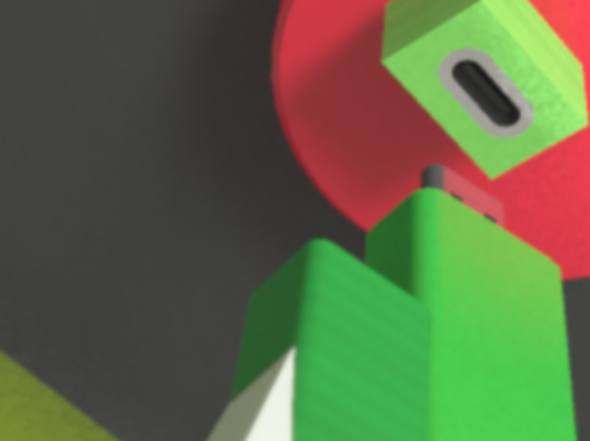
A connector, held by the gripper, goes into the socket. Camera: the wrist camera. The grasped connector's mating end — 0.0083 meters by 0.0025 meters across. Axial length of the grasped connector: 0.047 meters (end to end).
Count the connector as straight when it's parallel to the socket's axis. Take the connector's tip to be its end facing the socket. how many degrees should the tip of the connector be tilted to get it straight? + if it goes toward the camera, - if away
-4°
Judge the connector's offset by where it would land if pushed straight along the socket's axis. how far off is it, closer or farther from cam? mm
closer, 1.4 mm
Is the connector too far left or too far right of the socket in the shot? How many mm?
Left, 2.2 mm
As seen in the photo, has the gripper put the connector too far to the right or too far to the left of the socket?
It has put it too far to the left.
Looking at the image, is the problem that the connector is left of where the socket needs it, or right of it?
It's left of it.
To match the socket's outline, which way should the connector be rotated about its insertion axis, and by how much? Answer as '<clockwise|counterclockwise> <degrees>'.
clockwise 12
